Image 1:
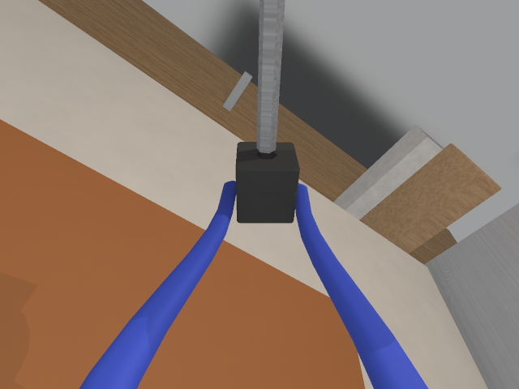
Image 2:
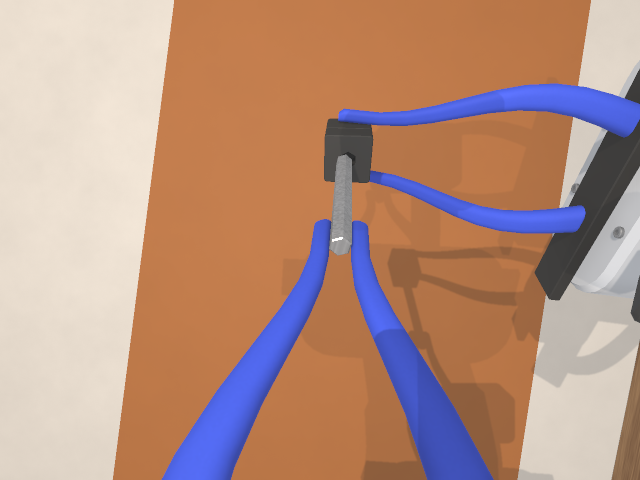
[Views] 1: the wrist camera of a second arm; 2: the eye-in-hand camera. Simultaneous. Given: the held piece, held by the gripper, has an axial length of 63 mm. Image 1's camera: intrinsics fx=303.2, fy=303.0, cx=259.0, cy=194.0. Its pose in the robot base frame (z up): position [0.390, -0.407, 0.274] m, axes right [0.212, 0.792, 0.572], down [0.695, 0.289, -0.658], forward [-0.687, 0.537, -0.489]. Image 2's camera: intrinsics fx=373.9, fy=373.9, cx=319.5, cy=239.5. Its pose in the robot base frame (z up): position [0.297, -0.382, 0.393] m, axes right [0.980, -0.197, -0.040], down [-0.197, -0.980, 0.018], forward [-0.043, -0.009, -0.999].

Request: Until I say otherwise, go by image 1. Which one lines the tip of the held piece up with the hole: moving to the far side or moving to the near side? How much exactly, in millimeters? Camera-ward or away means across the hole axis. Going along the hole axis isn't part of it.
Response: Near side, 1.5 mm
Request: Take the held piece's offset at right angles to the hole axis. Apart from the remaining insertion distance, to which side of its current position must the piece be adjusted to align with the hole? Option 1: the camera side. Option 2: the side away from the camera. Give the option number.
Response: 1
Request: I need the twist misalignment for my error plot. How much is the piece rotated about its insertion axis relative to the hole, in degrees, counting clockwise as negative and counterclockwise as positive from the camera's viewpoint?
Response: -11.7°
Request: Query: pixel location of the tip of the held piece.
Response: (266, 149)
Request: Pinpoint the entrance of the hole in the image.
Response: (266, 154)
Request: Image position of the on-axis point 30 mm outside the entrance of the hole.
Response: (270, 63)
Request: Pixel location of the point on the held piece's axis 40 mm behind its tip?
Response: (271, 19)
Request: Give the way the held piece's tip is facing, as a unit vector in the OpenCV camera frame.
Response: [-0.02, 0.80, 0.59]
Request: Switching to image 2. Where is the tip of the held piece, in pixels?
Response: (344, 161)
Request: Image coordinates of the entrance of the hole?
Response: (347, 160)
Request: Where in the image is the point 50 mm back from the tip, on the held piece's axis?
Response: (341, 223)
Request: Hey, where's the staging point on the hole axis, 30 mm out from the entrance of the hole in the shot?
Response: (346, 192)
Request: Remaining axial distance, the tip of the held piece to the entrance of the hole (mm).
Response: 1.1 mm
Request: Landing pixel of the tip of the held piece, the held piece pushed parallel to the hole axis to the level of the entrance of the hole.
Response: (344, 160)
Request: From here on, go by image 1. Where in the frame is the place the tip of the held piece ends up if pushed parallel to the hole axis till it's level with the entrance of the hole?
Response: (265, 152)
